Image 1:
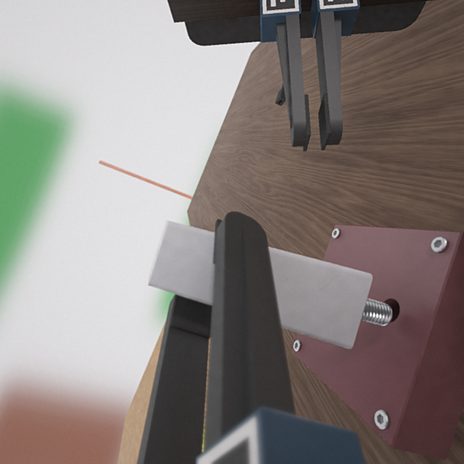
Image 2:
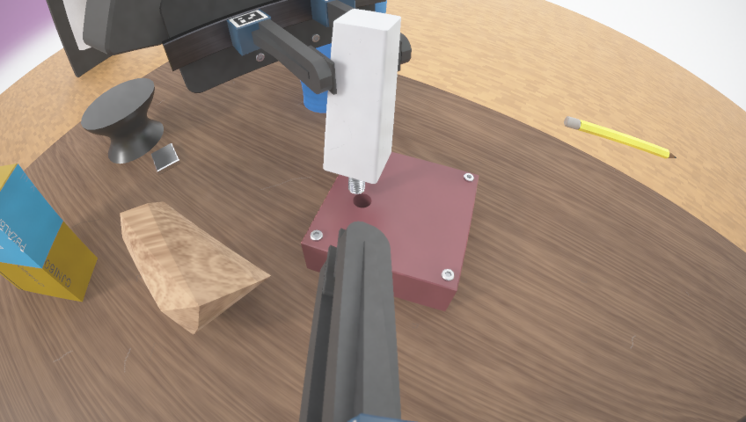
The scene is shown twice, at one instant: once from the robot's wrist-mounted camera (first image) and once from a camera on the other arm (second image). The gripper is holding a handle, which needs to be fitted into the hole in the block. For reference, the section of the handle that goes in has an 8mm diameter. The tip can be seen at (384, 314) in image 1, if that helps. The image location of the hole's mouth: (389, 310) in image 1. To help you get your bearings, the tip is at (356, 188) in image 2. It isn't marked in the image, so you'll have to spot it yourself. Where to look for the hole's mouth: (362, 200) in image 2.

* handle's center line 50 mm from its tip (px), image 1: (256, 278)
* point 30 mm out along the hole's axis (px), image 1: (322, 286)
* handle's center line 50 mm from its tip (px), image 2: (362, 98)
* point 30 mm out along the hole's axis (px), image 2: (363, 154)
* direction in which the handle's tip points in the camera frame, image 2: [-0.08, 0.65, 0.76]
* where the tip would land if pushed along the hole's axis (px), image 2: (356, 195)
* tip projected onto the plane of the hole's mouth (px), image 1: (395, 318)
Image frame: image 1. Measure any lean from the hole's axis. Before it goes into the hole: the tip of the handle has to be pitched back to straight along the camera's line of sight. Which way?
Away from the lens
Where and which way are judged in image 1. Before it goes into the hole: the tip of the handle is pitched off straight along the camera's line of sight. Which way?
Toward the lens
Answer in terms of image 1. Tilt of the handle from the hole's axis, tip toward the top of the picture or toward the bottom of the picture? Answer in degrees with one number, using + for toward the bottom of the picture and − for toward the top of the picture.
-3
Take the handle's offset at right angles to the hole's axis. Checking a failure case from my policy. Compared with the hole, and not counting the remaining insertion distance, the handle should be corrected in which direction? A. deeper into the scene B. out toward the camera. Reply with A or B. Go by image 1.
A
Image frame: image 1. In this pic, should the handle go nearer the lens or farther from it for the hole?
Farther
